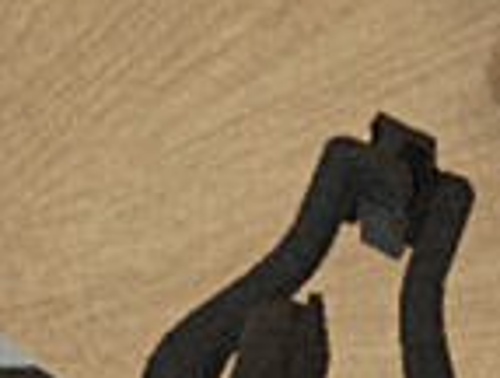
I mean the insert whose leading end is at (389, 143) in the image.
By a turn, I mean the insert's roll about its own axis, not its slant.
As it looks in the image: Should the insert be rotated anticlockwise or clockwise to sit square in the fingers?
Anticlockwise

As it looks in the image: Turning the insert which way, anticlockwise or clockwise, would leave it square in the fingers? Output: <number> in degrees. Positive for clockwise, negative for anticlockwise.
-9
